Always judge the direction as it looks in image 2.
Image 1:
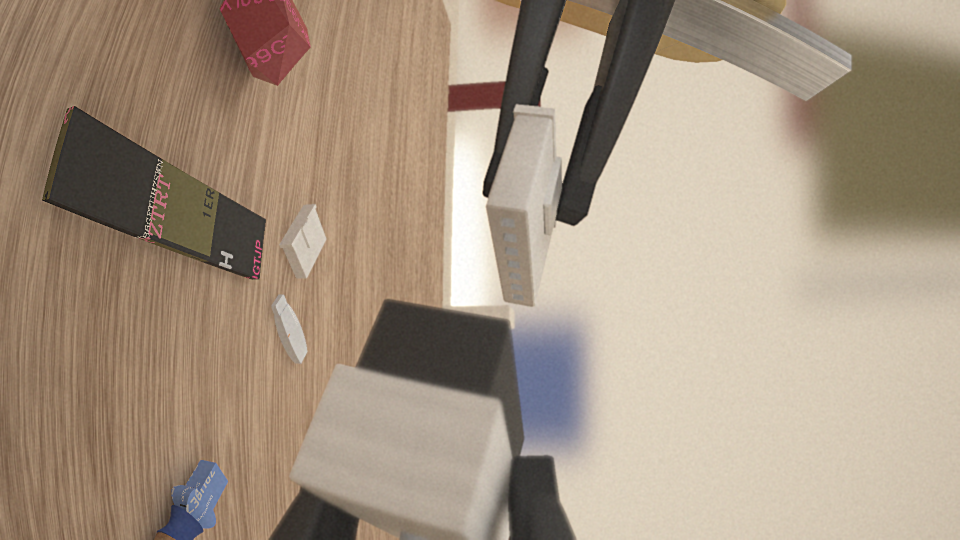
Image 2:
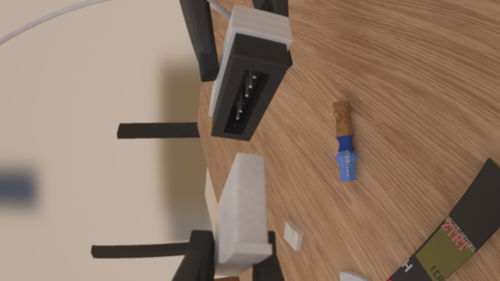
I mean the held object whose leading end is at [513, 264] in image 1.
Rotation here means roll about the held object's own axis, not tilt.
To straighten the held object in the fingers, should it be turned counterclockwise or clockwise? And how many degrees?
counterclockwise, 16 degrees

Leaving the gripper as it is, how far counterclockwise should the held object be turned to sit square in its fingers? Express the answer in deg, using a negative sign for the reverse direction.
16
